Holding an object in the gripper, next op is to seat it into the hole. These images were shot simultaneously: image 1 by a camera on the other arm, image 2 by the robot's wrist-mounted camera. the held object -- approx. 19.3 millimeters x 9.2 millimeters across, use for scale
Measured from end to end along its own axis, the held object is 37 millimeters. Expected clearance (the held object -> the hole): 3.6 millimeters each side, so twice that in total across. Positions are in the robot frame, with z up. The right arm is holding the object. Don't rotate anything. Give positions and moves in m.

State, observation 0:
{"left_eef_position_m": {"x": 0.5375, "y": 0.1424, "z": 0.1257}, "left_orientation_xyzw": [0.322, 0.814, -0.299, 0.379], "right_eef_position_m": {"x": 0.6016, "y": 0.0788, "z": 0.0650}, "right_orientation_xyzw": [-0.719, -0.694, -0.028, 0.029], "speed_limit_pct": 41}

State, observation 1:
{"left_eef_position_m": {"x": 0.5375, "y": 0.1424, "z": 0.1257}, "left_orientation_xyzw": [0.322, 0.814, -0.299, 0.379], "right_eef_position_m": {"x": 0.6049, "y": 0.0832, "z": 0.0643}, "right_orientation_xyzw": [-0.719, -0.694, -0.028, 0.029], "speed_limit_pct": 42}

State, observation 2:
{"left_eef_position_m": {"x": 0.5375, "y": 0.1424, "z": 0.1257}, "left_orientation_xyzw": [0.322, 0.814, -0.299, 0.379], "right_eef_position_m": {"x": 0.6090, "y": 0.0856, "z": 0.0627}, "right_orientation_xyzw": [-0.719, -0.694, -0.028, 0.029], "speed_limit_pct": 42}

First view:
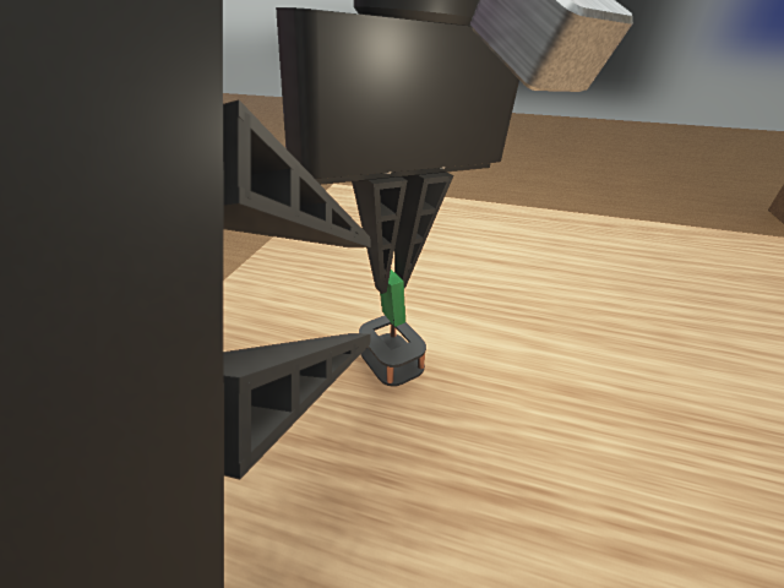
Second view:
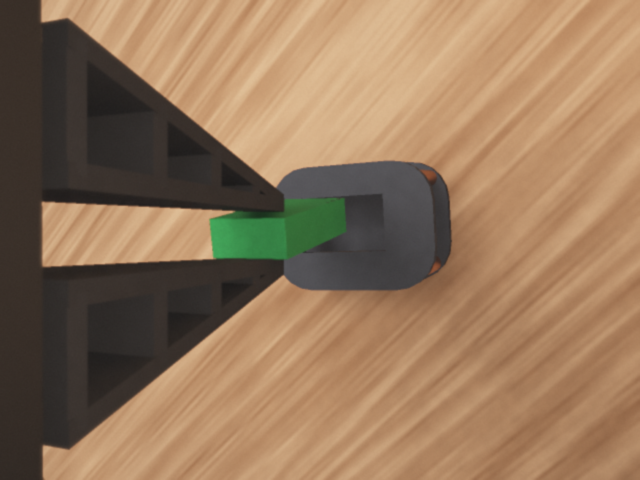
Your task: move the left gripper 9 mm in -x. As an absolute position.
{"x": 0.5285, "y": 0.1424, "z": 0.1257}
